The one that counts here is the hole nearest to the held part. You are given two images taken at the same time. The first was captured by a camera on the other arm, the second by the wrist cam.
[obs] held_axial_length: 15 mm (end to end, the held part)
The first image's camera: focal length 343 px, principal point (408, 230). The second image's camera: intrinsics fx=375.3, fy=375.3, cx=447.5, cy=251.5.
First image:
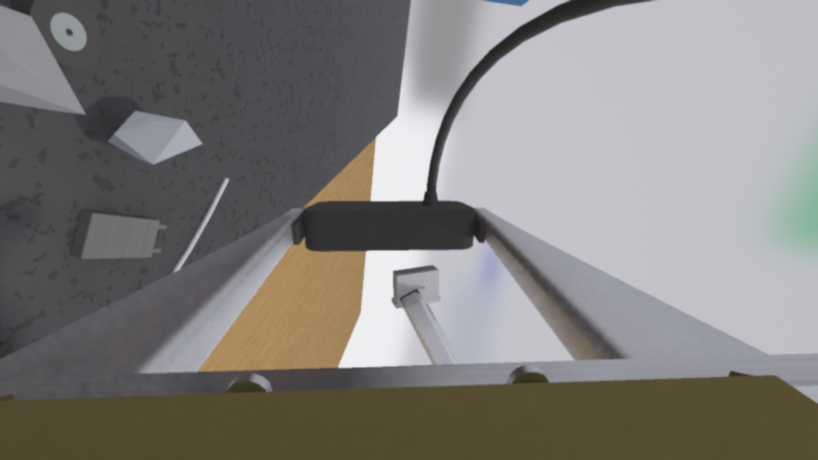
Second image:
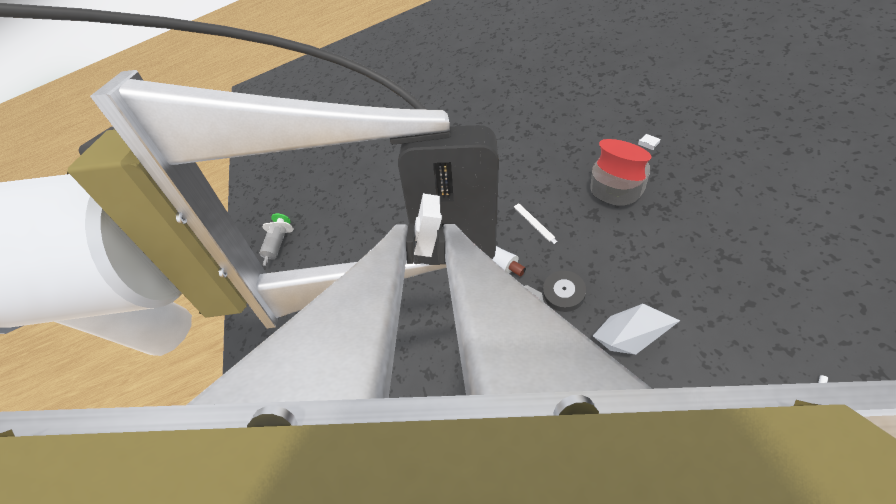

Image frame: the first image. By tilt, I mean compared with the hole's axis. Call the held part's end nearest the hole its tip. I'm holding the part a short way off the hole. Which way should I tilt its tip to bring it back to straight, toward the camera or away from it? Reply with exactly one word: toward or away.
away

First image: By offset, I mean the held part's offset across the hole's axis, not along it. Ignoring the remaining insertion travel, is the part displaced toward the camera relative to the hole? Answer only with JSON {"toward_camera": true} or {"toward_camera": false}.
{"toward_camera": true}

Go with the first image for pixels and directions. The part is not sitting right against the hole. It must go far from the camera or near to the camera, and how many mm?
Far from the camera, by 8 mm.

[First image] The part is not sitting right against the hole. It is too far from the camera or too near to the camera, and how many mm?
Too near to the camera, by 8 mm.

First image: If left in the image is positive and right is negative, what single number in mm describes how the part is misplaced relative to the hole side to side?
+6 mm

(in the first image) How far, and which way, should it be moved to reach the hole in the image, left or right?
6 mm right

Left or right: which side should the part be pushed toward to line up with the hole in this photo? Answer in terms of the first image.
right
